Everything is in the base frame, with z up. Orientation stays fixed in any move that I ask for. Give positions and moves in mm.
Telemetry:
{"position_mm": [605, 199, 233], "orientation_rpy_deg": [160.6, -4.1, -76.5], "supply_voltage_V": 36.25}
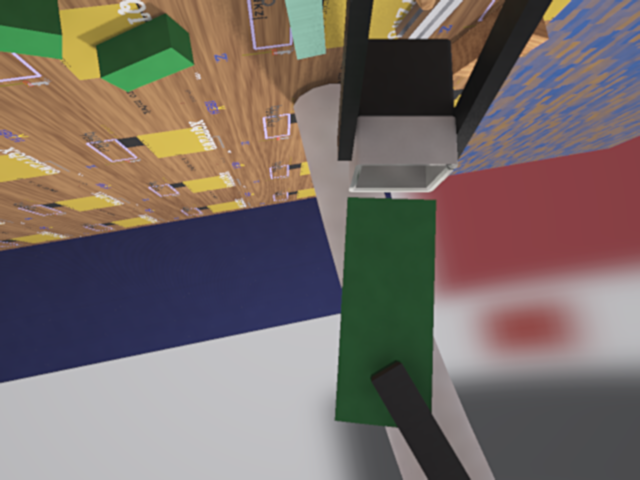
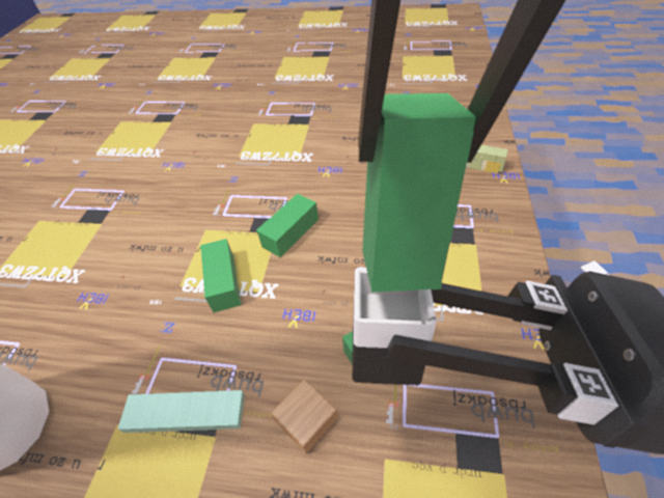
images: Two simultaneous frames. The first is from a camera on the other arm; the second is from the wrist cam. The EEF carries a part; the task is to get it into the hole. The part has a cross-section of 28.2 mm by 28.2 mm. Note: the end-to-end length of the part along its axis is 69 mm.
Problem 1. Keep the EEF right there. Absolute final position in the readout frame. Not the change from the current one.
[605, 199, 233]
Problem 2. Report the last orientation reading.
[160.6, -4.1, -76.5]
